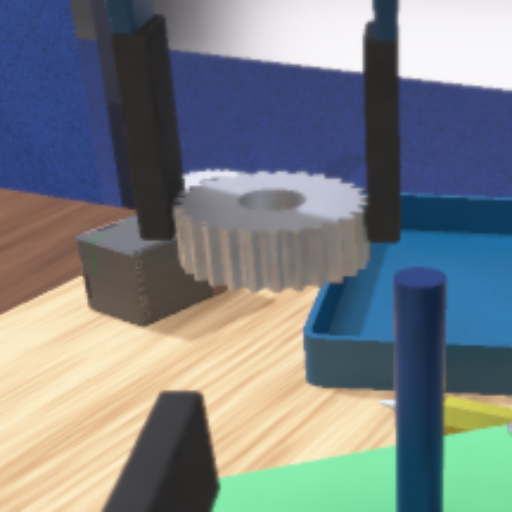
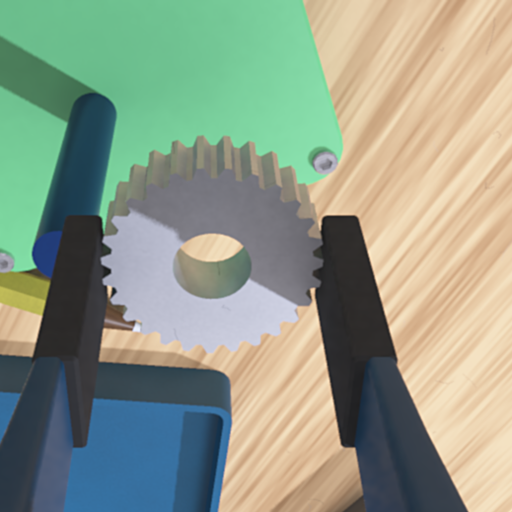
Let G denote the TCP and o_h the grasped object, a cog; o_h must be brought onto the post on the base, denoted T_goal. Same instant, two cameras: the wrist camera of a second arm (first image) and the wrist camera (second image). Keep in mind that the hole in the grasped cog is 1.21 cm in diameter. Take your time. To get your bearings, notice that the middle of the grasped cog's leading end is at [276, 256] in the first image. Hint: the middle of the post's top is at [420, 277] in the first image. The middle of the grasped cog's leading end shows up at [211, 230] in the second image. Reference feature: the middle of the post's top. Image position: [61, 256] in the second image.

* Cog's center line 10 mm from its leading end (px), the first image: [272, 202]
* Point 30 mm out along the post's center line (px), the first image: [420, 121]
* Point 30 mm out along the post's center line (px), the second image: [35, 368]
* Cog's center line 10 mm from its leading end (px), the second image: [212, 265]
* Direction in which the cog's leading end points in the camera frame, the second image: [0.00, -0.58, 0.81]
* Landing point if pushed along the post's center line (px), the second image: [210, 205]
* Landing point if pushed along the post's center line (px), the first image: [279, 296]
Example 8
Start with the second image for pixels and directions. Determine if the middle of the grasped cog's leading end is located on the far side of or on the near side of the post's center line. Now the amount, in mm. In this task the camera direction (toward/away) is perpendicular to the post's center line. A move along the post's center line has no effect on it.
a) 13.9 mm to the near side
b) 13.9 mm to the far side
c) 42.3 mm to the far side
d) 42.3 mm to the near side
a
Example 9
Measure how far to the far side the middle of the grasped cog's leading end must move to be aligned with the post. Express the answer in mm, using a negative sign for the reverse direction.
13.9
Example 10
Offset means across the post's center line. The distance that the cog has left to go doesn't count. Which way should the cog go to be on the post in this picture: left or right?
left
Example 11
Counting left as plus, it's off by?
-24.7 mm
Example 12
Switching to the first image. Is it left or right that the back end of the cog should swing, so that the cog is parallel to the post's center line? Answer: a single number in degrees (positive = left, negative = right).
0
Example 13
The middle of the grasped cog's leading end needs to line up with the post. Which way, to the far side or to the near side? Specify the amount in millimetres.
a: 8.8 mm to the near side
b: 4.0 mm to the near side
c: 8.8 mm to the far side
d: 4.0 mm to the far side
c
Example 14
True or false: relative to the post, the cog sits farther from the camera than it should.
False
